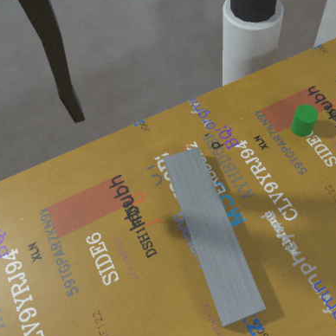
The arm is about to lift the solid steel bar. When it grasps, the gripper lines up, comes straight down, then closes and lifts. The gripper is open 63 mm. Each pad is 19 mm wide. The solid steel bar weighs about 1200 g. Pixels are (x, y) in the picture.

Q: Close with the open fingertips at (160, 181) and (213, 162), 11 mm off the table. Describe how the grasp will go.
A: It swings in the fingers, since they grip too far from its center of mass.
